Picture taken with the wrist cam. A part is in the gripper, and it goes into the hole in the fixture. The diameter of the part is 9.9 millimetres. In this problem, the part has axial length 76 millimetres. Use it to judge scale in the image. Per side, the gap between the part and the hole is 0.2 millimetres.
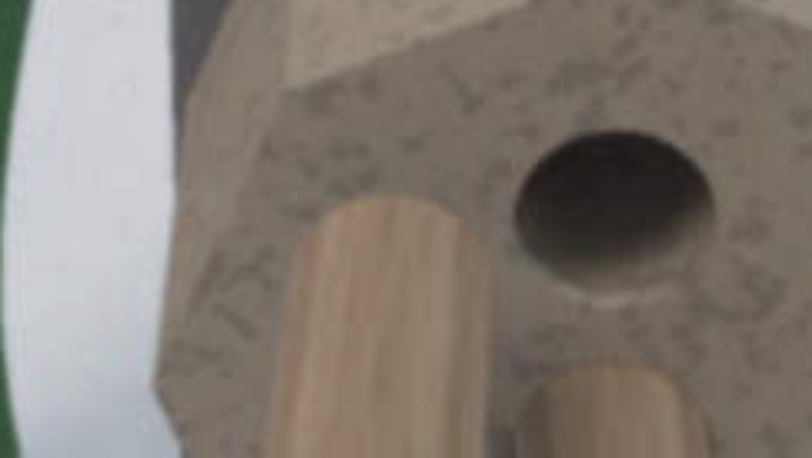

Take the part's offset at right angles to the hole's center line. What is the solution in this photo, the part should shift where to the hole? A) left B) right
B
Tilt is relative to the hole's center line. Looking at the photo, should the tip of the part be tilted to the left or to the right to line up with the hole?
To the left.
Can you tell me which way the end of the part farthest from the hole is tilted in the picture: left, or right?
Left
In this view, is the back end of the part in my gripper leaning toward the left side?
Yes
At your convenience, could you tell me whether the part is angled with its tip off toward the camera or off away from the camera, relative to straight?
Away
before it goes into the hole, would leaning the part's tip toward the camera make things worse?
no
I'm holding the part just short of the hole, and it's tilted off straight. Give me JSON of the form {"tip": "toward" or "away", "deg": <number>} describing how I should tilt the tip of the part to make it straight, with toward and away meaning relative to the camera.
{"tip": "toward", "deg": 2}
